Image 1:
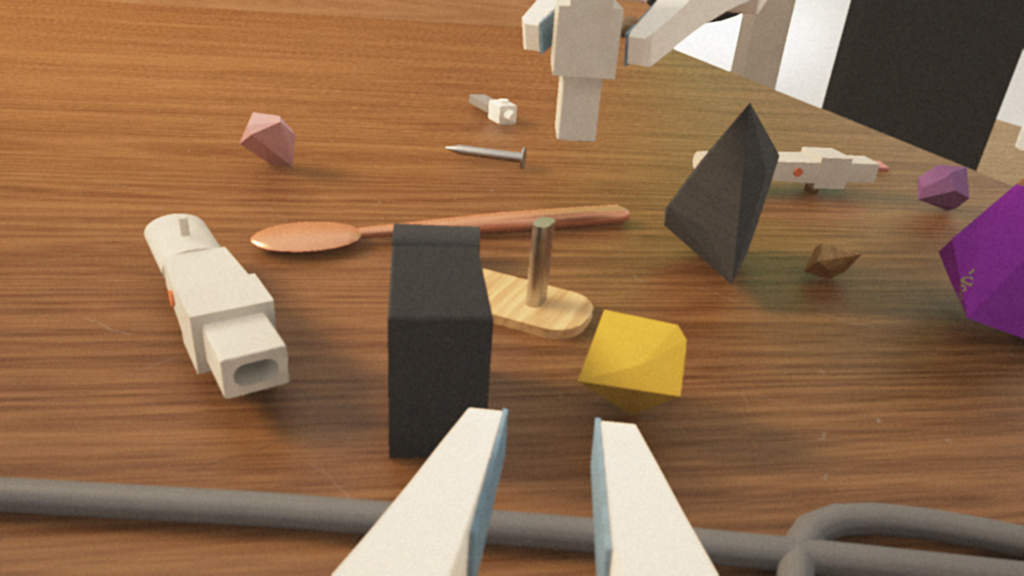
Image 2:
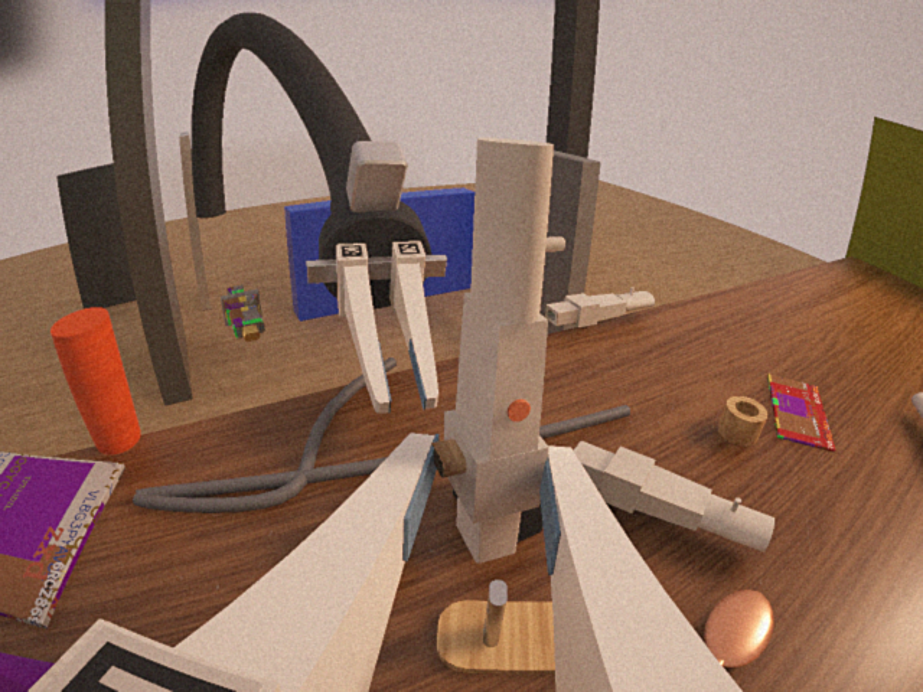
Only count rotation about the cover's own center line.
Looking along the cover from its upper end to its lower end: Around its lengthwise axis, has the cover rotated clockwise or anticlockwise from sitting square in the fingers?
anticlockwise

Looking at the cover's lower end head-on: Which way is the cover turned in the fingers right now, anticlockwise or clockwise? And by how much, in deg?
27° clockwise

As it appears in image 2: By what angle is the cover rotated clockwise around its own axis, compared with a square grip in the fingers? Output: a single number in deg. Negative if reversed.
-27
